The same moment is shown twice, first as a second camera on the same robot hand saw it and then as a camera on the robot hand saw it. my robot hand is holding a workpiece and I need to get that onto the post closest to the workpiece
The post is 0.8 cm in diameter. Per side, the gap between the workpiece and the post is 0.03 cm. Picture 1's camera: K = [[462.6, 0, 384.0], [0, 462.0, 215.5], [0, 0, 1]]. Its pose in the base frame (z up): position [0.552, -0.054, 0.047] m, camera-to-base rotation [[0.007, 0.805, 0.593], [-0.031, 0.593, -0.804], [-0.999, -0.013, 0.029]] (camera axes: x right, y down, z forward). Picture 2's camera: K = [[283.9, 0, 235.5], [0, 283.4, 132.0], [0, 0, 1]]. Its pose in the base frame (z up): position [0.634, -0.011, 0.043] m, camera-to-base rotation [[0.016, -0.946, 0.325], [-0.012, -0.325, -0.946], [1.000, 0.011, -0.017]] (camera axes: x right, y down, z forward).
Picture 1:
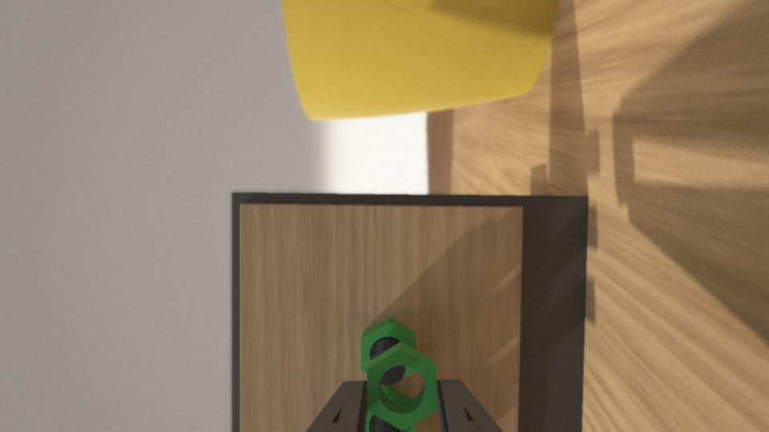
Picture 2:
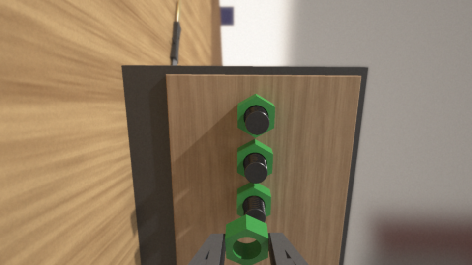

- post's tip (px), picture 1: [387, 368]
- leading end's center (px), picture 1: [401, 379]
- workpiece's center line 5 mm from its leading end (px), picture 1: [401, 386]
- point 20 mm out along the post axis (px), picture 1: [384, 411]
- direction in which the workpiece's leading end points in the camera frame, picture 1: [0.03, 0.08, 1.00]
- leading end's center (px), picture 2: [246, 232]
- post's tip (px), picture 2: [254, 218]
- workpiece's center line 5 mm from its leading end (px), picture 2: [246, 244]
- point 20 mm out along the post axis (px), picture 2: [258, 258]
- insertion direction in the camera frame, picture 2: [0.02, -0.26, 0.96]
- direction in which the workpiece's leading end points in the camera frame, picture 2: [0.01, -0.37, 0.93]
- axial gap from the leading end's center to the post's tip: 7.2 mm
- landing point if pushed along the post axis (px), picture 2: [246, 220]
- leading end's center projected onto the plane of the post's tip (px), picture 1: [401, 366]

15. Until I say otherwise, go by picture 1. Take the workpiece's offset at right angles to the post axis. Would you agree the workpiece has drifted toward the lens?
Yes

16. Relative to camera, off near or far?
Near

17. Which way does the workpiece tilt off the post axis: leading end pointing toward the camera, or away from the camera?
away

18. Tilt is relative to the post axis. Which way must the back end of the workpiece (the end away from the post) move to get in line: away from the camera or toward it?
Away from the camera
